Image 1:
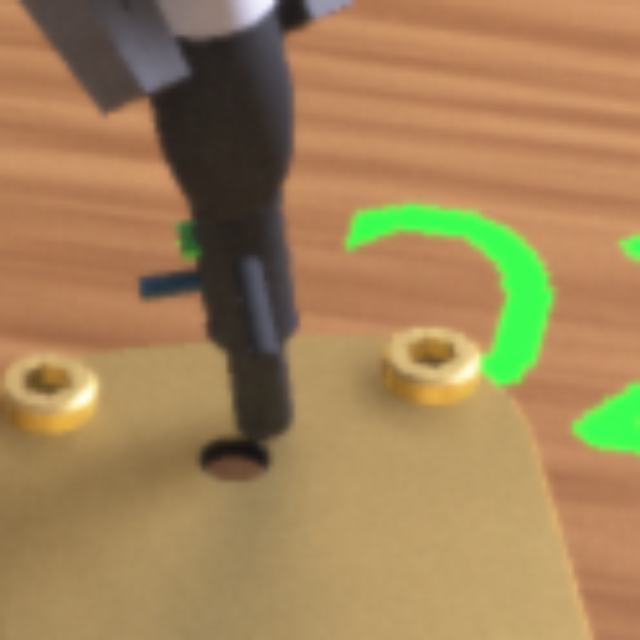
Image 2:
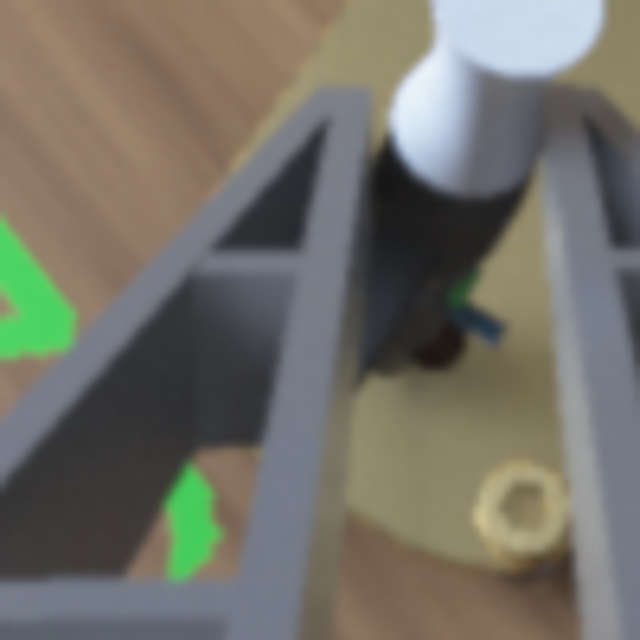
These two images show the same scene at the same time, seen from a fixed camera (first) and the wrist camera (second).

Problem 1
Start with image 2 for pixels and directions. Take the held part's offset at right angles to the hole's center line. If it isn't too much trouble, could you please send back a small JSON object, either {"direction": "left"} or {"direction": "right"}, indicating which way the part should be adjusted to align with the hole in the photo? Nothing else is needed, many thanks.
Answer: {"direction": "right"}
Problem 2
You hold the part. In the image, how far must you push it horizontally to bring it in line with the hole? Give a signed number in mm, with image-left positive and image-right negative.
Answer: -3.3 mm
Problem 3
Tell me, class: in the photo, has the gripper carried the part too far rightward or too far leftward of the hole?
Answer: It has carried it too far leftward.
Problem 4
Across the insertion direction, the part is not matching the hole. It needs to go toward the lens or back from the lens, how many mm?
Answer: Back from the lens, 0.9 mm.
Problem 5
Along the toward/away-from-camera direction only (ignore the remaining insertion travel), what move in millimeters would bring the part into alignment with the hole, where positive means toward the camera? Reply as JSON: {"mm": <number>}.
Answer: {"mm": -0.9}
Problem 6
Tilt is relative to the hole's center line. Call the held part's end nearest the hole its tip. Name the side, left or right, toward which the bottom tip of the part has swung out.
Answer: left
